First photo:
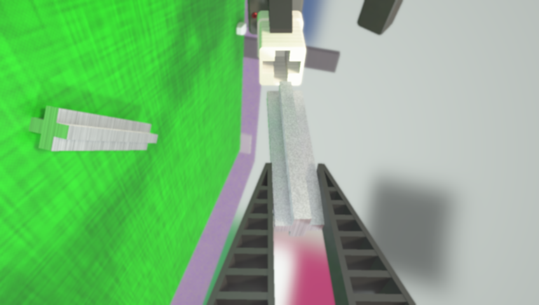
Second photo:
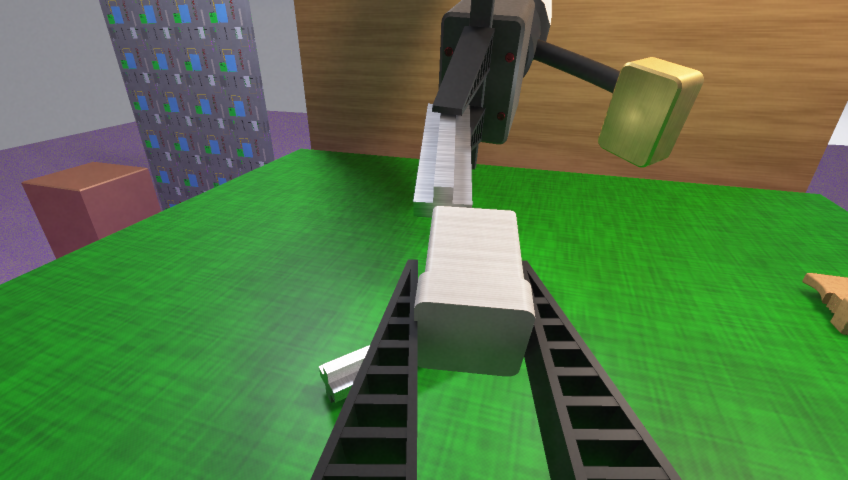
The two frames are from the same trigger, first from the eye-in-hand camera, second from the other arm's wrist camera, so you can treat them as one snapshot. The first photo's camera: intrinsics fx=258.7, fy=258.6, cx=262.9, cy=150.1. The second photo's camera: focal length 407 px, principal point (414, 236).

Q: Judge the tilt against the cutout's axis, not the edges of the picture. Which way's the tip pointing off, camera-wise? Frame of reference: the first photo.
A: Toward the camera.
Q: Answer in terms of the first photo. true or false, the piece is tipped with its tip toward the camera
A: true
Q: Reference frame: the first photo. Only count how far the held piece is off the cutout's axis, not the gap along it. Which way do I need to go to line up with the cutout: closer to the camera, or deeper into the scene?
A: Closer to the camera.
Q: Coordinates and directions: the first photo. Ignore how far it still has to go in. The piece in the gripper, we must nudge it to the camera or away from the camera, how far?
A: To the camera, 10.7 mm.
